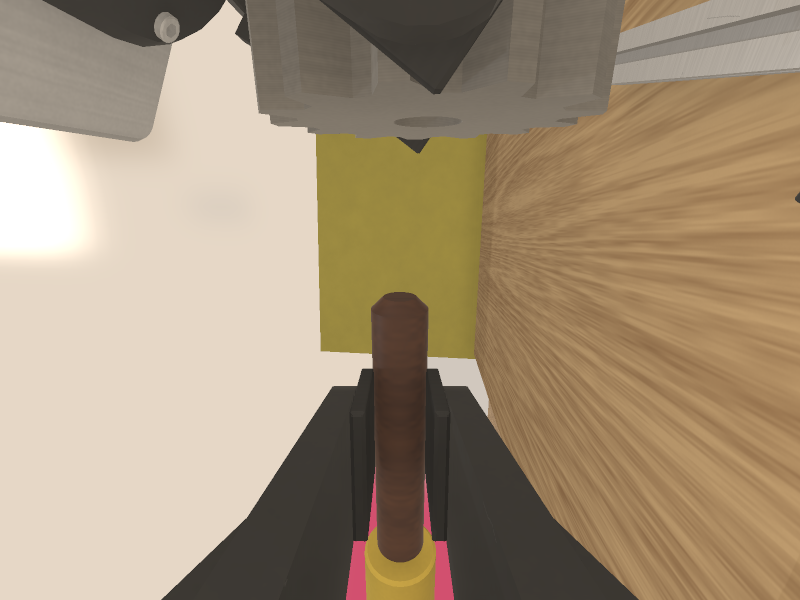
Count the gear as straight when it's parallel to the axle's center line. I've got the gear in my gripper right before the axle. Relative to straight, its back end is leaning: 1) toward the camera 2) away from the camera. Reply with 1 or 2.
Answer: 1
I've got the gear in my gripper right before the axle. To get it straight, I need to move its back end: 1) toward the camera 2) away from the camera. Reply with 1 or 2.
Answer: 2
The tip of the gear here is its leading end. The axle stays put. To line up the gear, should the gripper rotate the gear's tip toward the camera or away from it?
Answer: Rotate the tip 2° toward the camera.
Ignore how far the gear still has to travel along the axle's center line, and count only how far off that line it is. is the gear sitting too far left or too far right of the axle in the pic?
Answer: too far right
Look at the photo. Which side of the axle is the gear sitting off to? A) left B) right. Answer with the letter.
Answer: B
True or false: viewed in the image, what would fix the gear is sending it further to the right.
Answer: False
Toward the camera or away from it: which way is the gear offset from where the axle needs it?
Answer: Away
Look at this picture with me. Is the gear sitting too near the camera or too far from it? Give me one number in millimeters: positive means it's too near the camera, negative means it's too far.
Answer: -8.1 mm
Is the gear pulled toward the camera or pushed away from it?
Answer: pushed
